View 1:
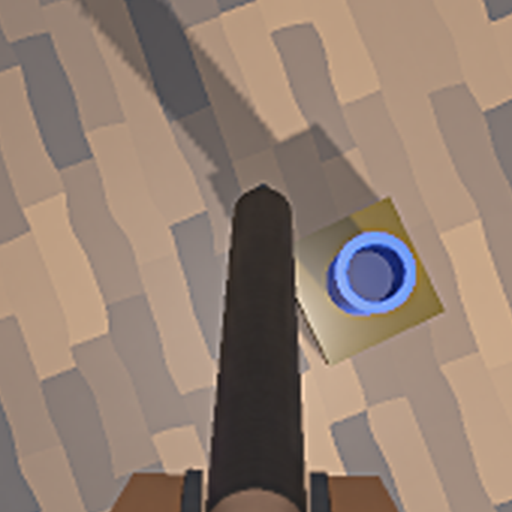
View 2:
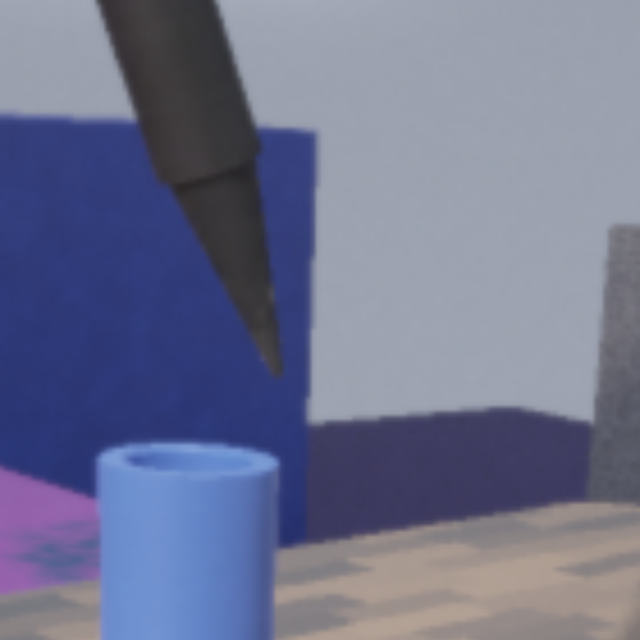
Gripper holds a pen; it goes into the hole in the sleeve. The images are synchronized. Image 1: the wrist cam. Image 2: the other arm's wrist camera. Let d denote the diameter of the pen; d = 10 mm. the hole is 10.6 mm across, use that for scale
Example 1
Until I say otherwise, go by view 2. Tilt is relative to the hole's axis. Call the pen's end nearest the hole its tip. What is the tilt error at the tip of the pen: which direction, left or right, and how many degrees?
Right, 20°
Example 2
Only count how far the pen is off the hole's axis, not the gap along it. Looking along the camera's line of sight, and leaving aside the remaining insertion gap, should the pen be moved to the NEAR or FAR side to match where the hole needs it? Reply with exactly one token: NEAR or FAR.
NEAR
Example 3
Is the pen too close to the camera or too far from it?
Too far
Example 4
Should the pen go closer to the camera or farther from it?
Closer
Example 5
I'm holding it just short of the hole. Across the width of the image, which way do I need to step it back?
To the left.
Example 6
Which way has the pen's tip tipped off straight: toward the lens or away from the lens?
Away from the lens, by 7°.
